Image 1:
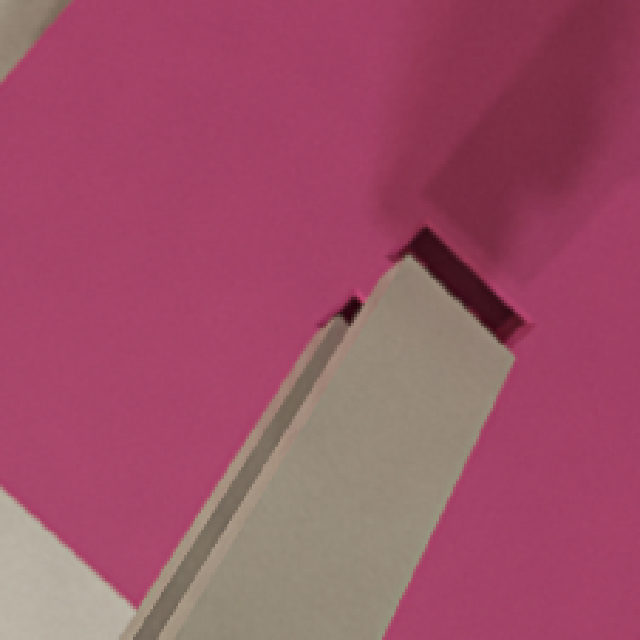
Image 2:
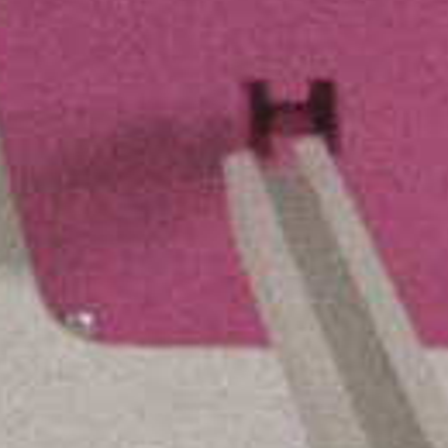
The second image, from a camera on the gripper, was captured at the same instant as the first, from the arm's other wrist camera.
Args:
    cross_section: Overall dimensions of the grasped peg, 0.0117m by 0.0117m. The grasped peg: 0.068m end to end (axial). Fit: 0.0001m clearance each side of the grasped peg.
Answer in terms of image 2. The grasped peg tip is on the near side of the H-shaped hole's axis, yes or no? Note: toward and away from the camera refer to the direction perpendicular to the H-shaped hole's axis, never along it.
no

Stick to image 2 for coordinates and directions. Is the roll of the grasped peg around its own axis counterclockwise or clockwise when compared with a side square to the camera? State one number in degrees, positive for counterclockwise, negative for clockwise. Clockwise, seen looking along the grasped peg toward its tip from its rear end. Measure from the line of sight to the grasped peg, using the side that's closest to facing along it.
-13

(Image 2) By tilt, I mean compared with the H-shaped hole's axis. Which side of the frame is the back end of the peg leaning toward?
Right
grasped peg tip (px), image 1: (412, 347)
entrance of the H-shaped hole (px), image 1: (425, 324)
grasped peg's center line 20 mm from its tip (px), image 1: (334, 485)
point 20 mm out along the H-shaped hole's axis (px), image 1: (419, 397)
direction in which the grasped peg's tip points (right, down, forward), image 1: [0.37, -0.55, 0.75]
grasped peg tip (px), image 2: (275, 186)
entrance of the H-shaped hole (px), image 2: (287, 121)
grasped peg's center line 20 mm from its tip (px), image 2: (319, 293)
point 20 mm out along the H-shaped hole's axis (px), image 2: (270, 221)
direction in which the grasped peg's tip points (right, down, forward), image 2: [-0.33, -0.63, 0.71]
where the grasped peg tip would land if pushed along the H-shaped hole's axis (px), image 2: (285, 131)
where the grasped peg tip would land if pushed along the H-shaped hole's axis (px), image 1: (416, 308)
